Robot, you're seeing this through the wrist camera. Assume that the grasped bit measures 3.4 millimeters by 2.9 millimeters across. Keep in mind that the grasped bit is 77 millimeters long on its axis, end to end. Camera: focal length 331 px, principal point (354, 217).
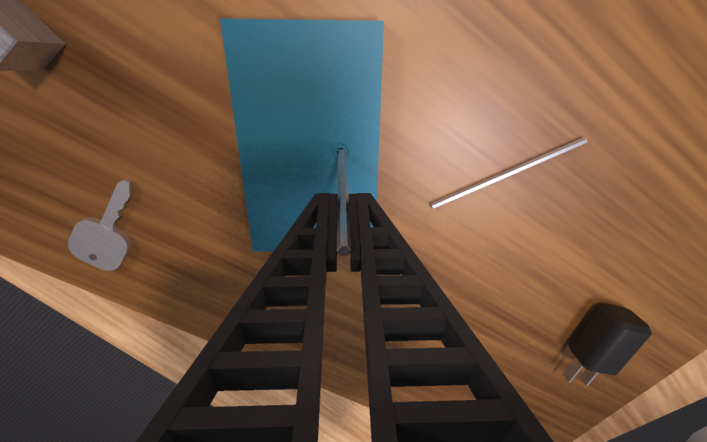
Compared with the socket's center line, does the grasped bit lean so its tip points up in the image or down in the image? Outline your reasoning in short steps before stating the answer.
Tip at (342, 152)
50 mm back along its center line: (342, 201)
If it were straight, that would be at (341, 194)
The difference has a component of 7.2 px down in the image
At about 3.08 px/mm, that's 7.2 / 3.08 = 2.3 mm
Its back end leans asin(2.3 / 50) = 3° that way, so its tip points up in the image
=> Up

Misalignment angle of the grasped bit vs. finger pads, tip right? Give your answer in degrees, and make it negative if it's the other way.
0

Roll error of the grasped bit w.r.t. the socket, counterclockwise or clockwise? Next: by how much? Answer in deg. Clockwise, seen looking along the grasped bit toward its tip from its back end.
Can't tell exactly from this view: somewhere between 18° clockwise and 14° counterclockwise. I'd look again from closer, or from another side.

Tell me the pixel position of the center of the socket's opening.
(340, 151)

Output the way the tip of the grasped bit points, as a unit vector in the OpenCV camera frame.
[-0.04, -0.47, 0.88]

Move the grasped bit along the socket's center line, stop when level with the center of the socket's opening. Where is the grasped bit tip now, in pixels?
(342, 151)
